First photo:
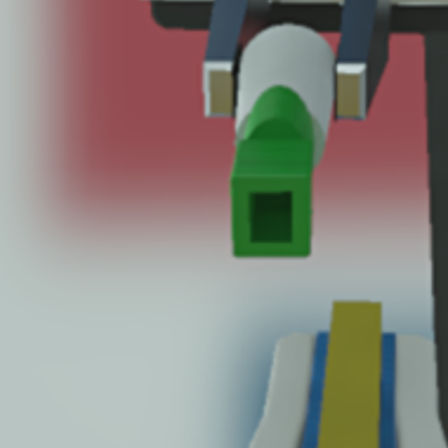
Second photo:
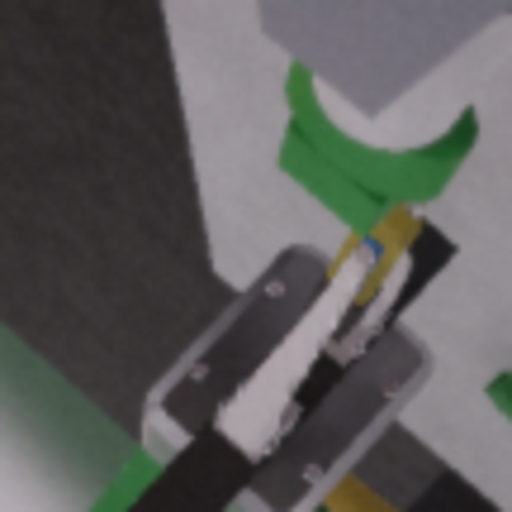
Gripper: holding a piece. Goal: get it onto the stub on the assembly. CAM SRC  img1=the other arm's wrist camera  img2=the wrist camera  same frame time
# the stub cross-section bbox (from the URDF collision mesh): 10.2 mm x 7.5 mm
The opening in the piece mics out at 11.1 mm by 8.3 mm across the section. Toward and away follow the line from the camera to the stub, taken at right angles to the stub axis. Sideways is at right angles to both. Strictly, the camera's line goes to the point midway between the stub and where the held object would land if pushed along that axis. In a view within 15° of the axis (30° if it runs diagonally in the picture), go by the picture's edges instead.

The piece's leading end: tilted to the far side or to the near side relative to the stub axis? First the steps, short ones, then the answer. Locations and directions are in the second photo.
Leading end at (350, 168)
10 mm back along its center line: (360, 144)
If it were straight, that would be at (362, 142)
The difference has a component of 2.9 px to the near side
At about 5.99 px/mm, that's 2.9 / 5.99 = 0.5 mm
Its rear end leans asin(0.5 / 10) = 3° that way, so its leading end points to the far side
Answer: Far side
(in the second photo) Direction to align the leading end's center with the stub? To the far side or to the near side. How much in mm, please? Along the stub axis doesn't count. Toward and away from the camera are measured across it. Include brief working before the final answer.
The second photo: leading end at (350, 168), stub at (393, 215)
The first photo: leading end at (270, 217), stub at (357, 324)
Let g be the gap along the axis, d the offset away from the second photo's camera, and s the offset to the right in the second photo
s ≈ -10.2 mm
In the second photo it looks 2.8 mm out along the axis: 0.42 g + 0.91 d + 0.05 s = 2.8
In the first photo it looks 18.6 mm out along the axis: 0.56 g - 0.15 d + 0.81 s = 18.6
Solving: g = 43.6 mm, d = -16.5 mm
Answer: Far side, 16.5 mm
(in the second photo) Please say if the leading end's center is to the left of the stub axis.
Yes
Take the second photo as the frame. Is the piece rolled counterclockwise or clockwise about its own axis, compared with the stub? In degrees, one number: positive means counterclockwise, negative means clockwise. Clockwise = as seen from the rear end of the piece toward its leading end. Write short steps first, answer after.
Across its leading end, its midline runs from (305, 130) to (395, 207)
Matched to the stub, that would run from (305, 130) to (395, 207)
So it's rolled about 0°
Answer: 0
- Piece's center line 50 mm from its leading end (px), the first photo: (284, 110)
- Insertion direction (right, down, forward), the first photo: [0.00, 0.30, -0.96]
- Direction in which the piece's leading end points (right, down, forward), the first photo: [0.05, 0.30, -0.95]
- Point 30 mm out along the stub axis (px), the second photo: (431, 153)
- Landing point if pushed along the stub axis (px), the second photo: (307, 258)
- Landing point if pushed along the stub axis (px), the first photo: (239, 356)
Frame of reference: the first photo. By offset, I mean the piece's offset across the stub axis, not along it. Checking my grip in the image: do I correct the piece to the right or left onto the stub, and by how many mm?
Right, 17.3 mm
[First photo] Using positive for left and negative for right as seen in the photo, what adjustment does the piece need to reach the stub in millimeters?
-17.3 mm
